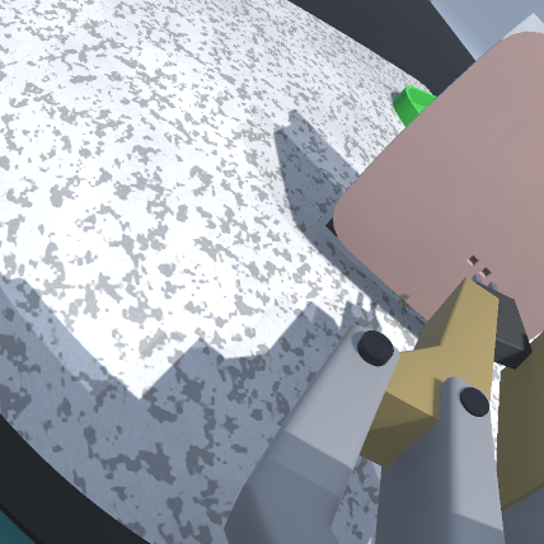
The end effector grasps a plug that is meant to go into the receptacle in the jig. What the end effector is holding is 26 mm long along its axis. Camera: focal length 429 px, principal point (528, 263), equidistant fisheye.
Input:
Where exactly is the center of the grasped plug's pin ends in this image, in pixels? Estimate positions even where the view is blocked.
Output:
(484, 280)
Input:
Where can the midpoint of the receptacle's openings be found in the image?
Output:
(479, 266)
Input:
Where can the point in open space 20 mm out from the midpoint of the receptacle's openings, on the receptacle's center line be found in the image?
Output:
(471, 307)
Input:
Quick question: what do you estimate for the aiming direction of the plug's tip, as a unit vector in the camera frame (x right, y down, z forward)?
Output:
[-0.24, -0.56, 0.79]
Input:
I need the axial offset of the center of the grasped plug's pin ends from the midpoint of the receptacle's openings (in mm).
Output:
11.1 mm
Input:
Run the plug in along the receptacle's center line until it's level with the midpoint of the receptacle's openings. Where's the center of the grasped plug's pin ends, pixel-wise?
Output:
(487, 259)
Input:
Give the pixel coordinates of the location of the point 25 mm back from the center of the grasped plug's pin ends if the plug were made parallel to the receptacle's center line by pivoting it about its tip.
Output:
(475, 343)
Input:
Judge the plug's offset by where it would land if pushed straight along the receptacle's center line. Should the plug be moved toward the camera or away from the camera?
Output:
away from the camera
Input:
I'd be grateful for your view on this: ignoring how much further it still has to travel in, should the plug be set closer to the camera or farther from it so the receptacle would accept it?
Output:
farther
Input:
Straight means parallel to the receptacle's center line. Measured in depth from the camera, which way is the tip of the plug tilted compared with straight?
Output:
Toward the camera
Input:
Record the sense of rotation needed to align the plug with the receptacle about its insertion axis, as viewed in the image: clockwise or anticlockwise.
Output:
clockwise
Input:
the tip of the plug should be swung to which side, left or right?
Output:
right
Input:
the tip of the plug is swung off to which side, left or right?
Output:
left
